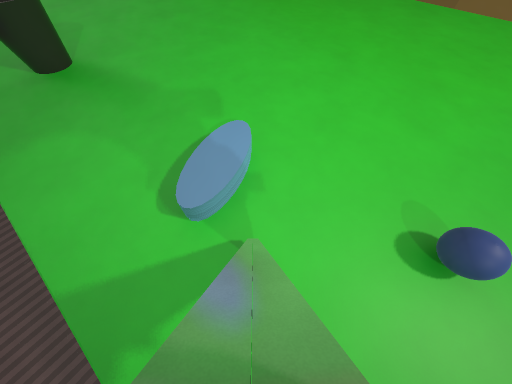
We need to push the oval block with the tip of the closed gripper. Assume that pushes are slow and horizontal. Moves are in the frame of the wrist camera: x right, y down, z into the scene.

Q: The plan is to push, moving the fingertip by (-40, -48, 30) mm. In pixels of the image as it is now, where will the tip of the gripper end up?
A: (210, 188)

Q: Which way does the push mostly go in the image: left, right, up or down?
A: up

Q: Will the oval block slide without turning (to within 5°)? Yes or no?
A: No
